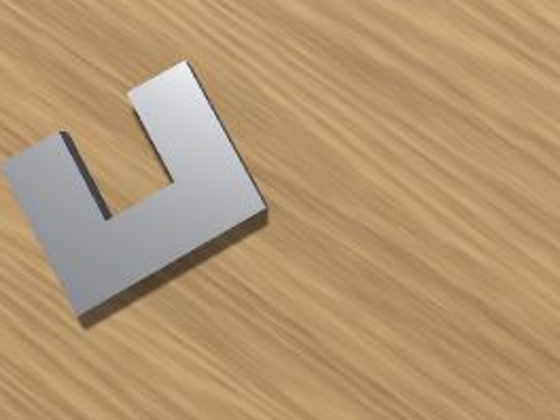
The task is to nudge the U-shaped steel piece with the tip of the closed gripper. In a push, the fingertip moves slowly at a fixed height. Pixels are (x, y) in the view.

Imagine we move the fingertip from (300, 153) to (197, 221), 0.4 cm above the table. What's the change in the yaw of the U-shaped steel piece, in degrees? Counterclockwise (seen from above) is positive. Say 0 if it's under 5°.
-21
